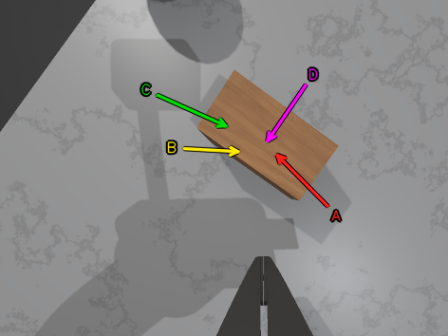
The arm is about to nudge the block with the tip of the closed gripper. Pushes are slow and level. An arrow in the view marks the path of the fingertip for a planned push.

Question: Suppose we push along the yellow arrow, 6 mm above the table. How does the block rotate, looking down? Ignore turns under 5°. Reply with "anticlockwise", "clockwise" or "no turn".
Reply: clockwise
